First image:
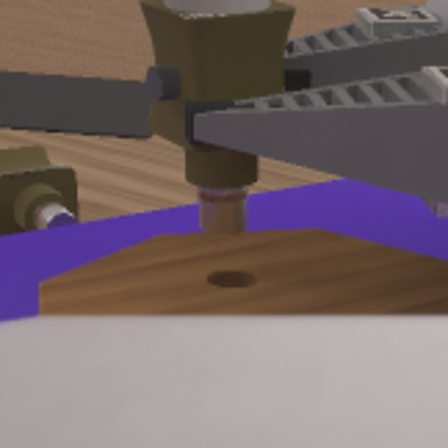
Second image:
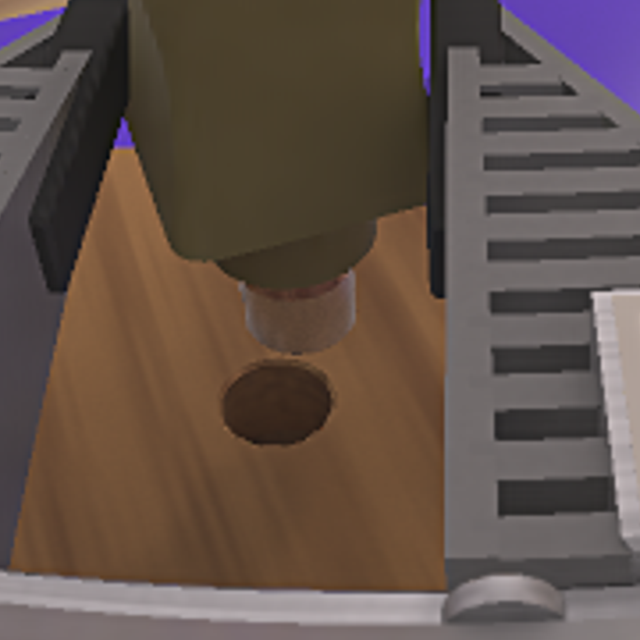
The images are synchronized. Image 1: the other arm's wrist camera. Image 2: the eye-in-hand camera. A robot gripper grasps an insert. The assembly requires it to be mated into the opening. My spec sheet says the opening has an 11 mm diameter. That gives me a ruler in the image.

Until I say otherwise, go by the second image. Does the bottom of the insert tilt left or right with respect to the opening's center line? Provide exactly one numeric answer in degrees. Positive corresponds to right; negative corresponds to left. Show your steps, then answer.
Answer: Bottom at (301, 317)
30 mm back along its center line: (269, 55)
If it were straight, that would be at (268, 58)
The difference has a component of 1.7 px right
At about 12.25 px/mm, that's 1.7 / 12.25 = 0.1 mm
Its tail end leans asin(0.1 / 30) = 0° that way
=> 0
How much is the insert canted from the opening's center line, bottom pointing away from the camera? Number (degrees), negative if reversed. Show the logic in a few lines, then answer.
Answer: If it were straight, the insert would be seen about 45° from end-on
It's seen about 45° from end-on
Its tail end leans 45 - 45 = 0°
=> 0
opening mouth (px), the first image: (233, 278)
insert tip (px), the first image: (223, 227)
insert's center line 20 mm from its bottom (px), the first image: (220, 137)
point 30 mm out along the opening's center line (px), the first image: (232, 144)
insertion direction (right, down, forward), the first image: [-0.04, 0.88, 0.46]
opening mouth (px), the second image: (275, 401)
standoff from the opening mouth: 10.5 mm
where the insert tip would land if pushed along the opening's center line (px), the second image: (311, 389)
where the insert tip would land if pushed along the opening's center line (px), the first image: (224, 272)
